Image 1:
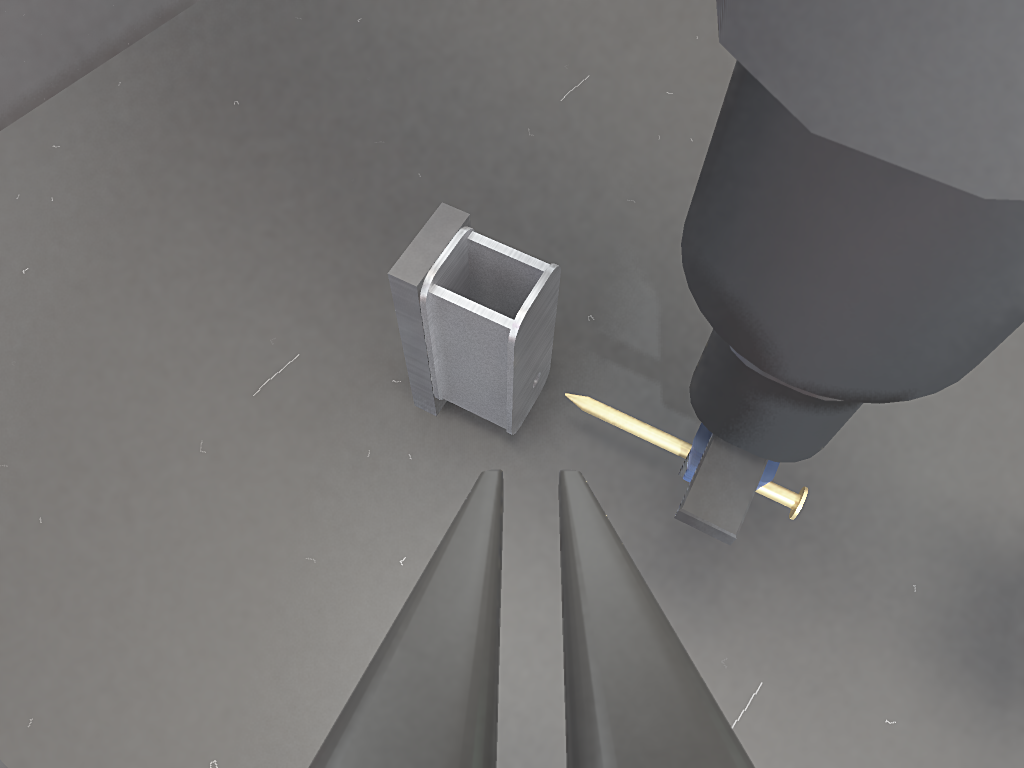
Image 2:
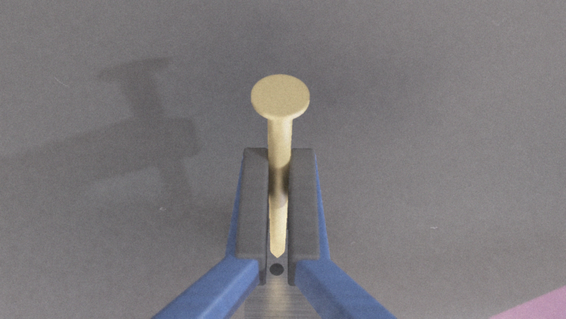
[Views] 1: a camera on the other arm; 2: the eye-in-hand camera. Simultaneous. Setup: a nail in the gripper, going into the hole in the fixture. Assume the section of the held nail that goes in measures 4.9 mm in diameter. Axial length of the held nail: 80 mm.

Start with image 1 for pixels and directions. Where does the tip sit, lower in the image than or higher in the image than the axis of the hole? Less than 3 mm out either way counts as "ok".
ok

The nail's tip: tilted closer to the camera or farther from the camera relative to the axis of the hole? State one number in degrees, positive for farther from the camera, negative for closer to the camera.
0
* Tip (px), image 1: [565, 394]
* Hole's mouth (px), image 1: [536, 379]
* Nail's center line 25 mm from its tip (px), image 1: [635, 427]
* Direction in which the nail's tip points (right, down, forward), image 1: [-0.88, -0.42, 0.21]
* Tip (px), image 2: [277, 256]
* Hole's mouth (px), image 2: [276, 268]
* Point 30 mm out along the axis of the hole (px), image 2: [277, 233]
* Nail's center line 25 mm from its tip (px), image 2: [277, 225]
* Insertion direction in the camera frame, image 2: [-0.02, 0.58, 0.82]
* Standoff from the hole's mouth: 10.6 mm
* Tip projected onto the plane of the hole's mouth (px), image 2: [277, 267]
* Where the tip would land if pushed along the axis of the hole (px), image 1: [536, 380]
